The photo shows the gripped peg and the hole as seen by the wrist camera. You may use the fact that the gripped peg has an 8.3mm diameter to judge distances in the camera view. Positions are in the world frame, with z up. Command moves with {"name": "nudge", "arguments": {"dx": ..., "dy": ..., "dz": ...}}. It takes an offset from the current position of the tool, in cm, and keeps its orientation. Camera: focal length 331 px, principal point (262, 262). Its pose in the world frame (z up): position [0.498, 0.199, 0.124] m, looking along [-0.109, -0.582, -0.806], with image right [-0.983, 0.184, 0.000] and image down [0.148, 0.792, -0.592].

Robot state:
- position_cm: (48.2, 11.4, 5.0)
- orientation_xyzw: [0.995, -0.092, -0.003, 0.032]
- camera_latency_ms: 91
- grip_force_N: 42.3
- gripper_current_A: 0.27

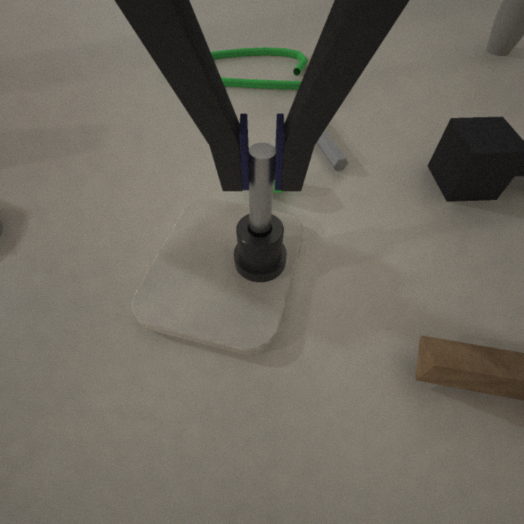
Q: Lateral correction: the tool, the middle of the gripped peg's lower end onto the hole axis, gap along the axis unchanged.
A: {"name": "nudge", "arguments": {"dx": 0.0, "dy": 0.0, "dz": 0.0}}
